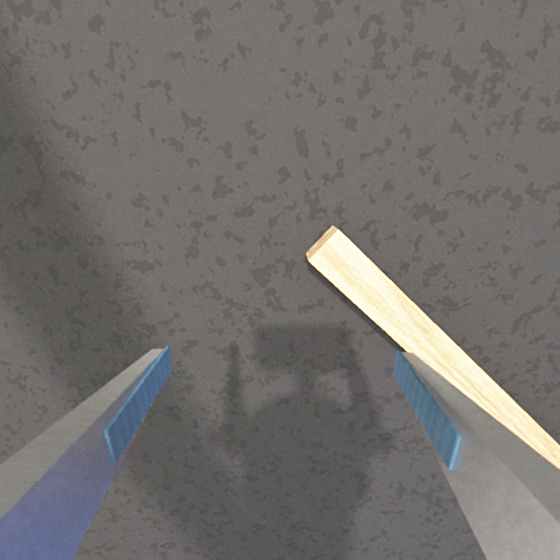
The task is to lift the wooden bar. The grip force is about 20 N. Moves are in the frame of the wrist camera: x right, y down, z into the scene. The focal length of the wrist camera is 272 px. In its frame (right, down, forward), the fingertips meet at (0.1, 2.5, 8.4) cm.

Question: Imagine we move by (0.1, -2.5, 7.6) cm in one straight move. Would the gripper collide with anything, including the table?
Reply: Yes

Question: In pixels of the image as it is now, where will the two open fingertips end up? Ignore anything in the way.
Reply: (224, 278) and (341, 280)

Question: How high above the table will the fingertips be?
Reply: 0.9 cm

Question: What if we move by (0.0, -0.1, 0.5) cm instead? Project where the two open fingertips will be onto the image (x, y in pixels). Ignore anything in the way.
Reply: (176, 350) and (388, 353)

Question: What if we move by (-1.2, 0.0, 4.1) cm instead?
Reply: (181, 332) and (331, 334)

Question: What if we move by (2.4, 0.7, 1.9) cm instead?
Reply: (254, 362) and (436, 364)

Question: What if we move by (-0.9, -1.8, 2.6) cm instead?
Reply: (173, 294) and (343, 296)
